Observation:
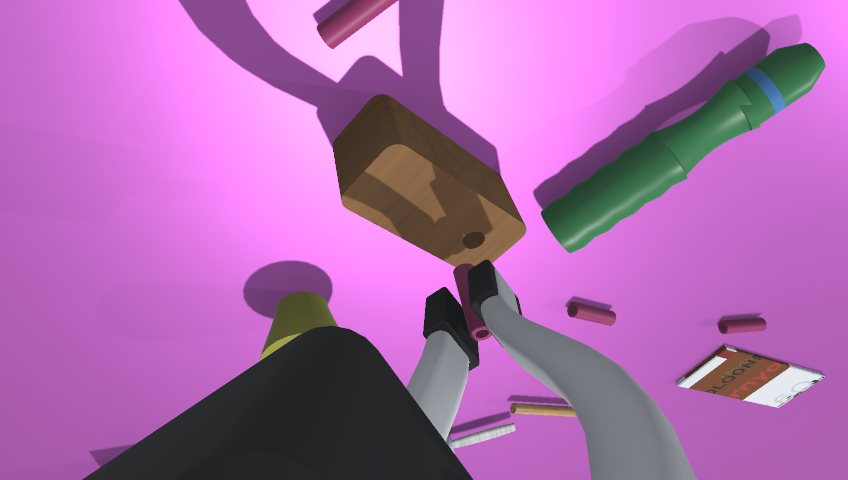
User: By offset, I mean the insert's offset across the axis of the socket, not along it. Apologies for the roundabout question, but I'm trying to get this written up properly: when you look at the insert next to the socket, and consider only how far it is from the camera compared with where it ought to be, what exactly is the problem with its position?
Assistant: It's too far from the camera
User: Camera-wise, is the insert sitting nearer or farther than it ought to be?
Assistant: farther
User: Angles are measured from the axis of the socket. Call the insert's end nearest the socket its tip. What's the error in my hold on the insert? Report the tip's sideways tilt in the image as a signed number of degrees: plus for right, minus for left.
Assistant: 2.8°
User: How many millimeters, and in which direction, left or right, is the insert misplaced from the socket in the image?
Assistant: 5.9 mm, left
